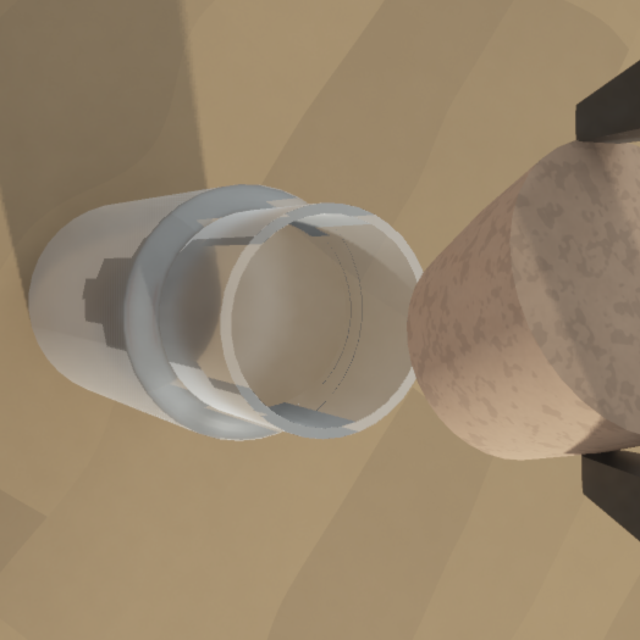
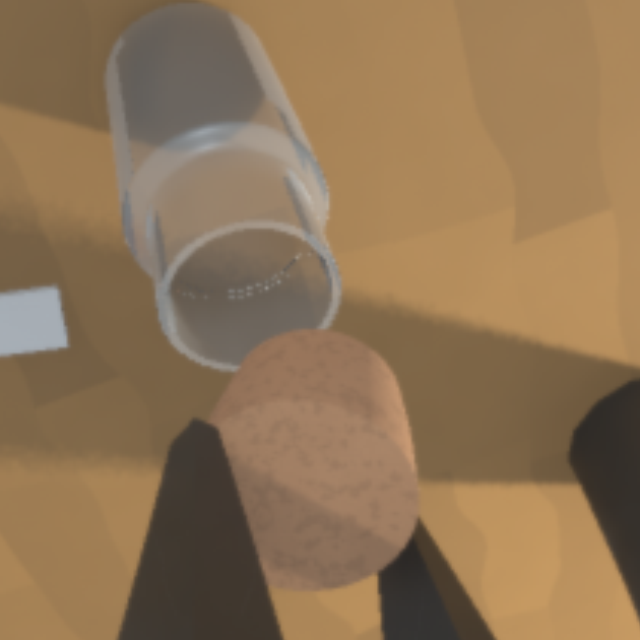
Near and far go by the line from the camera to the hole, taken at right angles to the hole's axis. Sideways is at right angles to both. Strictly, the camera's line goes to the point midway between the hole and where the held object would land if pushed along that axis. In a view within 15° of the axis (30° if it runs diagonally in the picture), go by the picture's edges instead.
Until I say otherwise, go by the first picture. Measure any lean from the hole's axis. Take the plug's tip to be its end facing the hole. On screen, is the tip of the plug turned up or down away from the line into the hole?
down

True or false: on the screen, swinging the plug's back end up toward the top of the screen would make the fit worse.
True

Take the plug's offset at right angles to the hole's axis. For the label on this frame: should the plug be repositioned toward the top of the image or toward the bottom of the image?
Top

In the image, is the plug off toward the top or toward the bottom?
Bottom

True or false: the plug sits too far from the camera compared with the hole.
True

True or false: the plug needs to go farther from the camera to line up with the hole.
False

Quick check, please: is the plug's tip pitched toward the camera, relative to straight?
No

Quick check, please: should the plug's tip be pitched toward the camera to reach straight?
Yes
